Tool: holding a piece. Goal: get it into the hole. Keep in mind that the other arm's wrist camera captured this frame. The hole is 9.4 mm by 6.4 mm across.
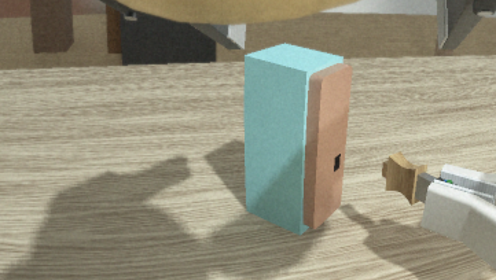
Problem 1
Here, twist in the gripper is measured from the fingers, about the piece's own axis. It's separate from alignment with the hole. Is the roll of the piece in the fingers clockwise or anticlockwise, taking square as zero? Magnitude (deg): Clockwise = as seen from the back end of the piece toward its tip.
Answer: Can't tell exactly from this view: somewhere between 22° clockwise and 19° anticlockwise. I'd look again from closer, or from another side.

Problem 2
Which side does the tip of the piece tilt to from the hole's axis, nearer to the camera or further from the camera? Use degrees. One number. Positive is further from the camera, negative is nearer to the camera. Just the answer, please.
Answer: 20

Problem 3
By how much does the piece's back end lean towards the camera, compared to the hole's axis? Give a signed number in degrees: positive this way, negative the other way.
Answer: 20

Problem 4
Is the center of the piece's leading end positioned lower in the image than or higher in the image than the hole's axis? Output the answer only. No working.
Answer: Higher

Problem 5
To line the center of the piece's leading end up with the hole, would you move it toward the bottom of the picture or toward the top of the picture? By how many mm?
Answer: Down, 5.7 mm

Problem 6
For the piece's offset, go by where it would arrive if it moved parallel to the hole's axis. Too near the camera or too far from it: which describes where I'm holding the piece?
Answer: Too near the camera.

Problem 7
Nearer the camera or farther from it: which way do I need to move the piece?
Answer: Farther from it.

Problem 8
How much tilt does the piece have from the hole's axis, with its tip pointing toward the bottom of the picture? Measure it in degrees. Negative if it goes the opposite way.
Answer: -8

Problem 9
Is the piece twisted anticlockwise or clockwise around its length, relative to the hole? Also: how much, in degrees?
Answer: Can't tell exactly from this view: somewhere between 9° clockwise and 32° anticlockwise. I'd look again from closer, or from another side.

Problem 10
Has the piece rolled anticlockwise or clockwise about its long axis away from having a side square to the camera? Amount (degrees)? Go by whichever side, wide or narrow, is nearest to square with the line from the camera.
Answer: Hard to tell from this view: somewhere between 19° anticlockwise and 60° anticlockwise. I'd look again from closer, or from another side.
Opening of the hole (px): (337, 162)
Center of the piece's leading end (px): (385, 167)
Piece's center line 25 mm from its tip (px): (422, 186)
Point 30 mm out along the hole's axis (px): (387, 179)
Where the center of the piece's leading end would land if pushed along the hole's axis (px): (337, 152)
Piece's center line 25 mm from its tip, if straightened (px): (431, 181)
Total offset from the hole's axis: 6.7 mm
